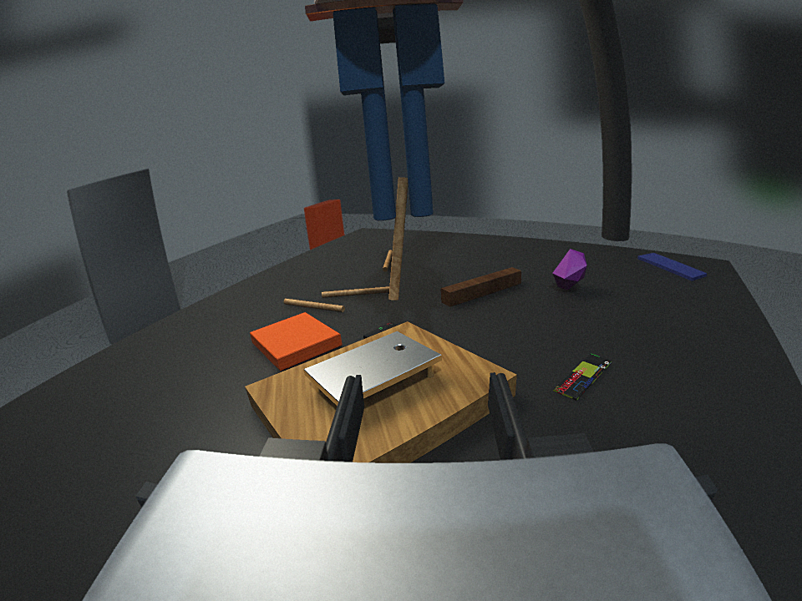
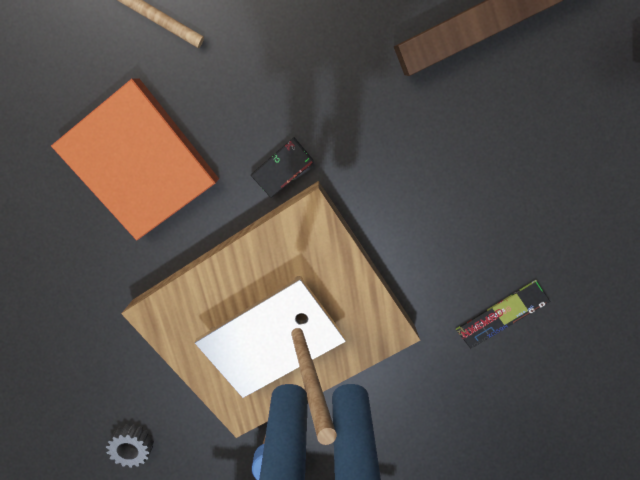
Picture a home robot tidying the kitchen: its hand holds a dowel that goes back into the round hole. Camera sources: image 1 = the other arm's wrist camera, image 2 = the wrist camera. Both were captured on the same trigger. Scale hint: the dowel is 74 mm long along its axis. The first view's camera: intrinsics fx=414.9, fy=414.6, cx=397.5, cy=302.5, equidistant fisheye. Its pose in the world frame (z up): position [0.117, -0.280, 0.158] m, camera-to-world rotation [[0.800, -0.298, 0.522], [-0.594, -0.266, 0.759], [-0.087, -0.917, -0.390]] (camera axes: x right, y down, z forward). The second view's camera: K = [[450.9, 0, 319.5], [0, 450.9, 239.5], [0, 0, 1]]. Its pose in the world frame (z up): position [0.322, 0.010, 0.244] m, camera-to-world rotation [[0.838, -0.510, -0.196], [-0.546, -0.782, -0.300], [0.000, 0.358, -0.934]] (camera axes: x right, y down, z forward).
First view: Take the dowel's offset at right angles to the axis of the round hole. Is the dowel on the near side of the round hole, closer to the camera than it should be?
No

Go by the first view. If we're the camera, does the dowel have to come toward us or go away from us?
toward us

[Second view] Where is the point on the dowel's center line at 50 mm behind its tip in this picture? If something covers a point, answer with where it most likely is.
[314, 392]

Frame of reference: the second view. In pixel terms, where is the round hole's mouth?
[301, 319]

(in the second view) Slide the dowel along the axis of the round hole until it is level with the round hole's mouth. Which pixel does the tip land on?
[299, 303]

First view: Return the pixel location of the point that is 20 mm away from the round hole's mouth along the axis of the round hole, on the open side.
[397, 318]

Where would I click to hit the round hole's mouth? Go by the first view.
[399, 347]

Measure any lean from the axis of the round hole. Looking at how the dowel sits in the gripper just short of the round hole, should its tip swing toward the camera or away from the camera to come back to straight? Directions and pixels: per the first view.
Its tip should swing 7° away from the camera.

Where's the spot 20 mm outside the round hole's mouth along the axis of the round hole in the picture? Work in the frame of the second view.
[300, 340]

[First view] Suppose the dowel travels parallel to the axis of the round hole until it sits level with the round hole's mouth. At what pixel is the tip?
[397, 340]

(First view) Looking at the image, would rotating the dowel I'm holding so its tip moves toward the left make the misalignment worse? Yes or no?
Yes

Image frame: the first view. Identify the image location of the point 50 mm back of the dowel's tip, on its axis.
[400, 218]

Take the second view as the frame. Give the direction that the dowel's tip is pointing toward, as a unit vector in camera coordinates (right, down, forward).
[-0.17, -0.24, 0.96]

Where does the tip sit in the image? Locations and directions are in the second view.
[297, 333]

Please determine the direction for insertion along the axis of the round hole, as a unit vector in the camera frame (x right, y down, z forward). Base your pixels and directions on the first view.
[0.09, 0.92, 0.39]

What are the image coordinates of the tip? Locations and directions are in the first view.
[393, 298]
